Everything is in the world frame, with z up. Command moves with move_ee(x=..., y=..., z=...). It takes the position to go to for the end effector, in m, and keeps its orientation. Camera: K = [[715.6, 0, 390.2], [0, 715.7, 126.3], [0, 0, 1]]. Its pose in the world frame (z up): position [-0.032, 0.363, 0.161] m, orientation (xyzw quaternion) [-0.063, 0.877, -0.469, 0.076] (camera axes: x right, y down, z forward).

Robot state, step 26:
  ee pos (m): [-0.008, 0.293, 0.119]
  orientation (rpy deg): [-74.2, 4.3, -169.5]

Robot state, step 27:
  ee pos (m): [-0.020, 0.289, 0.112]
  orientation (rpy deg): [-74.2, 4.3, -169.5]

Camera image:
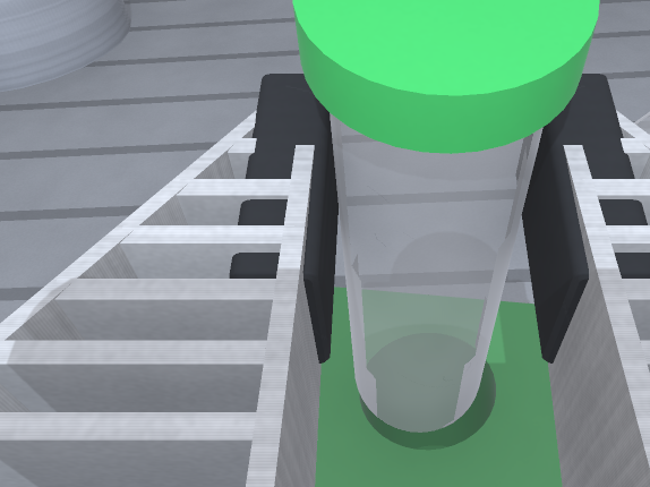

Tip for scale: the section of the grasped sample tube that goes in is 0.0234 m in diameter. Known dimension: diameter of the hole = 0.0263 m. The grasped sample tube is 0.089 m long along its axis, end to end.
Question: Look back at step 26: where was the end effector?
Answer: [-0.008, 0.293, 0.119]
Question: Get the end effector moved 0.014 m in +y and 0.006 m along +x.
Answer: move_ee(x=-0.014, y=0.303, z=0.112)
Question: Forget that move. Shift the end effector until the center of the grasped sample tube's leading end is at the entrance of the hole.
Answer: move_ee(x=-0.021, y=0.288, z=0.106)
